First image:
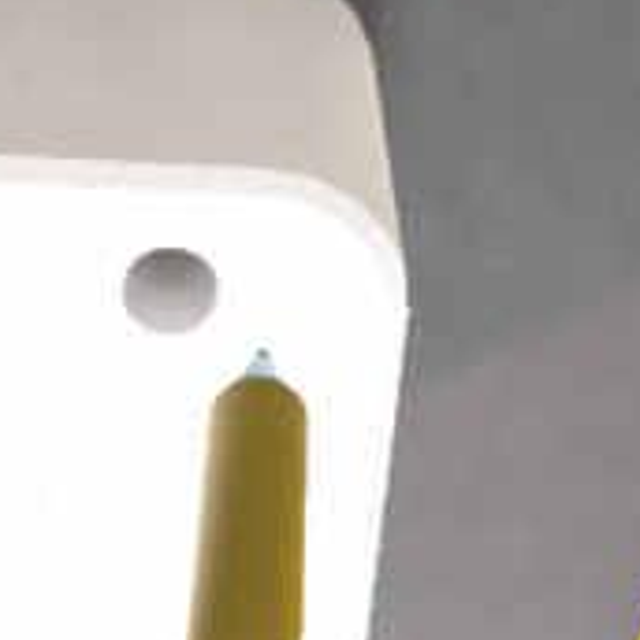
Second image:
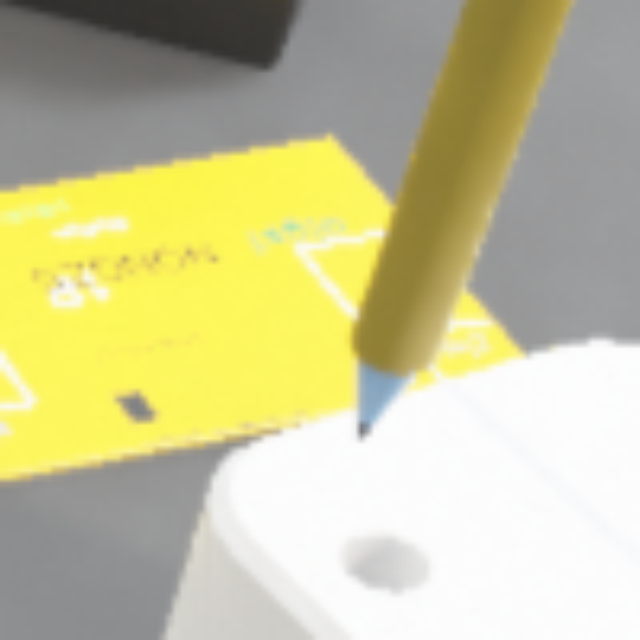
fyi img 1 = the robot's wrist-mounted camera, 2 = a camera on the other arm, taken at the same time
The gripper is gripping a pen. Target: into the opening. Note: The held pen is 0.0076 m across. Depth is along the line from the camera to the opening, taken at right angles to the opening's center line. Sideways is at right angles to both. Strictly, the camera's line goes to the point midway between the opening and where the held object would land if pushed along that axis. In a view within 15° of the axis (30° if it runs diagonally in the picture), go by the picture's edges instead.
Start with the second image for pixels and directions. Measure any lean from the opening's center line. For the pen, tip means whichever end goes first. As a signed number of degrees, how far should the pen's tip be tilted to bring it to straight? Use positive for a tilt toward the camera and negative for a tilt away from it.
+4.1°
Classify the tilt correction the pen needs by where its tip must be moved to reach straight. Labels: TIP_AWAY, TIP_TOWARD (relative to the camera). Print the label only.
TIP_TOWARD
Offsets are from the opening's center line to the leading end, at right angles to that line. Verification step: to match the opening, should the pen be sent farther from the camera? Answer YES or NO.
NO
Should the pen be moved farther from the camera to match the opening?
No
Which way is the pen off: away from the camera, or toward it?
away
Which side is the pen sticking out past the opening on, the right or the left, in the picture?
left
